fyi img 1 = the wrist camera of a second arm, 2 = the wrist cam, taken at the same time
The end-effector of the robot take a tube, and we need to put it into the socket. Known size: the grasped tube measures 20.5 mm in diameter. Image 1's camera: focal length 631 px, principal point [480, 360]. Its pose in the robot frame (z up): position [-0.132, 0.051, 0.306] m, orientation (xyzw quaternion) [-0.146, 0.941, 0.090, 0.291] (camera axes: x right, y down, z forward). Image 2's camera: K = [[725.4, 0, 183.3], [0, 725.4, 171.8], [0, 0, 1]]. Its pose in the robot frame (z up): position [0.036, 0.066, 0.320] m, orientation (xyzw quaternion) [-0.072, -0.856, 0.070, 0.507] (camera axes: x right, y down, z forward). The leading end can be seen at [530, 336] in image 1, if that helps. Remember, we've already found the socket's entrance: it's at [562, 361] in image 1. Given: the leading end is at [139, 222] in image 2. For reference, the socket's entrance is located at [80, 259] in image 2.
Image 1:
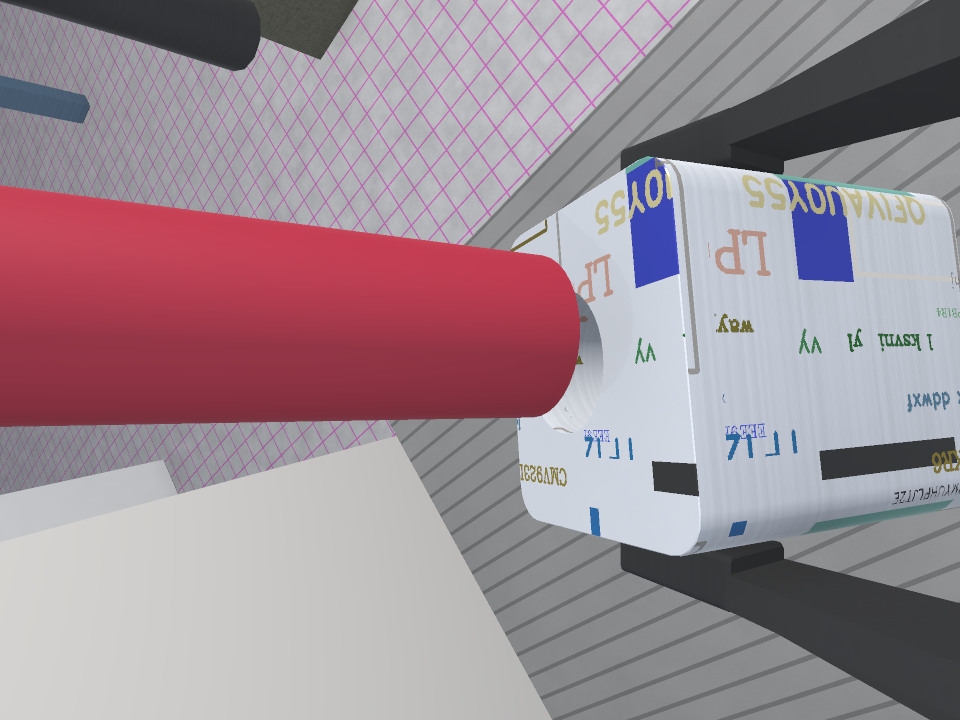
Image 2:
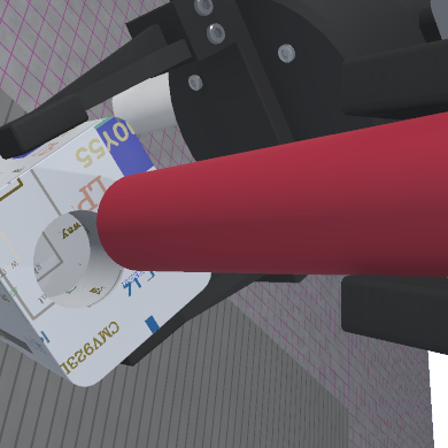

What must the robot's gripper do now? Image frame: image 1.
Tilt the tube's tail end 3° toward the bottom of the picture and 5° further from the camera, pivoting on its leading end. Move the tube 4 mm toward the bottom of the picture and 11 mm further from the camera. Then push it straight in.
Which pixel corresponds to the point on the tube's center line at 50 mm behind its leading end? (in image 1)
[58, 310]
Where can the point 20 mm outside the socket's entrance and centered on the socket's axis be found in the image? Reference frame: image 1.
[436, 364]
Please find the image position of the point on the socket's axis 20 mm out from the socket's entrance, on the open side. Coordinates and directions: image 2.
[120, 267]
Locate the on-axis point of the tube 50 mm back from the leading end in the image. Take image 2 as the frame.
[303, 207]
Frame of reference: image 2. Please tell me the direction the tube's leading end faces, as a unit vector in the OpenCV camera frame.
[-0.56, 0.10, 0.82]
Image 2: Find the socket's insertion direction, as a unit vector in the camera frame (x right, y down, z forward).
[-0.51, 0.02, 0.86]
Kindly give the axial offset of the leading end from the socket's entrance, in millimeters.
11 mm
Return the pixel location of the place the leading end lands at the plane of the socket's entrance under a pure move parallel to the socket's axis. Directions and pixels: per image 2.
[116, 220]
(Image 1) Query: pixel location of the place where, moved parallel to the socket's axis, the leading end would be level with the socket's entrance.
[606, 336]
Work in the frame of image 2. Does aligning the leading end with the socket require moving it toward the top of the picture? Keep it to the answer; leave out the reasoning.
No
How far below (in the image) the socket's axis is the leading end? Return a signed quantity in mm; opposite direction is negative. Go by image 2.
-10
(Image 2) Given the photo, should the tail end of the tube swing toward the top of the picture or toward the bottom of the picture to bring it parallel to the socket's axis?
Down
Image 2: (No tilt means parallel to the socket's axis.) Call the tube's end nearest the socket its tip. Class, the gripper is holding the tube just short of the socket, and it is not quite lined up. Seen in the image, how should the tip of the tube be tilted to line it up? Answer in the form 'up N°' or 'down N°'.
up 5°
